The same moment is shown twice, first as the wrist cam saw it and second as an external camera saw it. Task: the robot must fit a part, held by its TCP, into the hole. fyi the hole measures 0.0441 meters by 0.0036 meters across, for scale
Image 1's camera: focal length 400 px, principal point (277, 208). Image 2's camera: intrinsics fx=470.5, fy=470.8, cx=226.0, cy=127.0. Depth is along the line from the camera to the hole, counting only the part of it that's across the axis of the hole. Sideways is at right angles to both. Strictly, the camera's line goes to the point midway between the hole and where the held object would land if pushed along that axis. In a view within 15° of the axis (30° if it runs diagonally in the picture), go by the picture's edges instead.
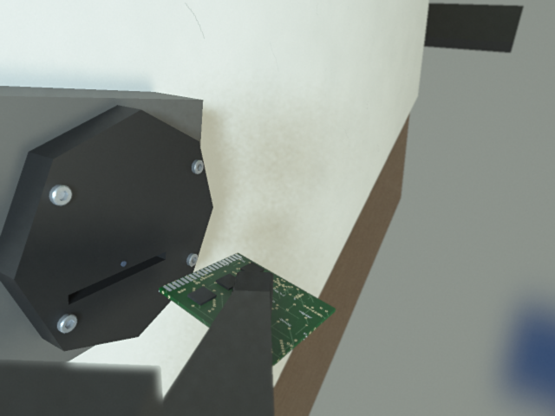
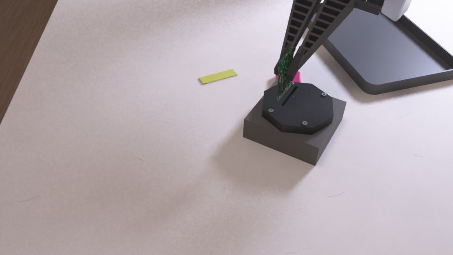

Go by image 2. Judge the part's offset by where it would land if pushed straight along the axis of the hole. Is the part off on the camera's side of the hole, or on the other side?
the camera's side
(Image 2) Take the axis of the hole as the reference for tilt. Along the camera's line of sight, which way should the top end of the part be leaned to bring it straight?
Toward the camera
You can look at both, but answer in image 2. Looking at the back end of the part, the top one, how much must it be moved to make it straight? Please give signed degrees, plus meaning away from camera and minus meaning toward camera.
-9°
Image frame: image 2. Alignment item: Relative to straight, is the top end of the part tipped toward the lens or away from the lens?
The top end is tipped 9° away from the lens.
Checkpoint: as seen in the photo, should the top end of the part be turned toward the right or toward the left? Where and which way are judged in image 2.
right
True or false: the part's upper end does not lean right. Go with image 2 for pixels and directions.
true
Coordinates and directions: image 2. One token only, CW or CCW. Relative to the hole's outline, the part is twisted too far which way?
CCW
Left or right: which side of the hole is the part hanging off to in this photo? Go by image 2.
left
